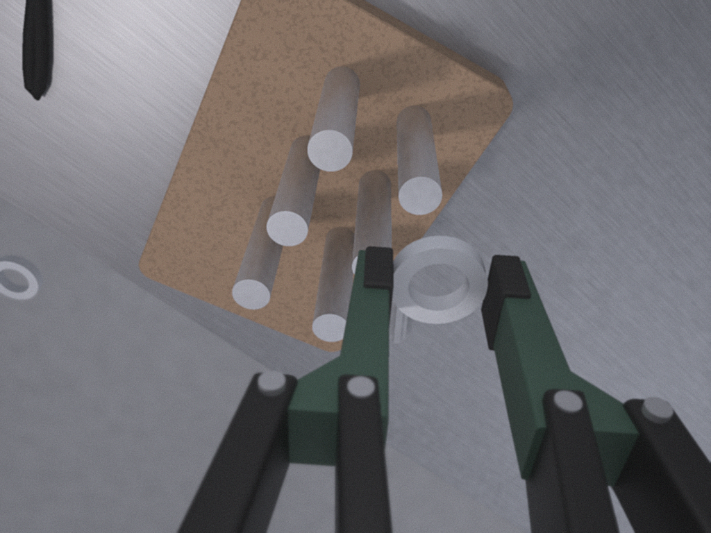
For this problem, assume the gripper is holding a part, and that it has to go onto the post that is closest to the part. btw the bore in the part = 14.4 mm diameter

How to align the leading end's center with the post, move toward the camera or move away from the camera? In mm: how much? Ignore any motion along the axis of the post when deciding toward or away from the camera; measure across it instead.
0.6 mm toward
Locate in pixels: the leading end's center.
(437, 273)
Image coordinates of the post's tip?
(420, 196)
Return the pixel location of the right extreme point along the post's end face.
(442, 193)
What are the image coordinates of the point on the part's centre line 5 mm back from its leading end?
(438, 286)
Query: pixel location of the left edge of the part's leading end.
(390, 278)
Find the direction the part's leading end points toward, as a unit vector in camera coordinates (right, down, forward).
[0.04, -0.60, 0.80]
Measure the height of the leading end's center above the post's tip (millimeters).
38.5
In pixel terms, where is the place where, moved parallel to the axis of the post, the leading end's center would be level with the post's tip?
(428, 196)
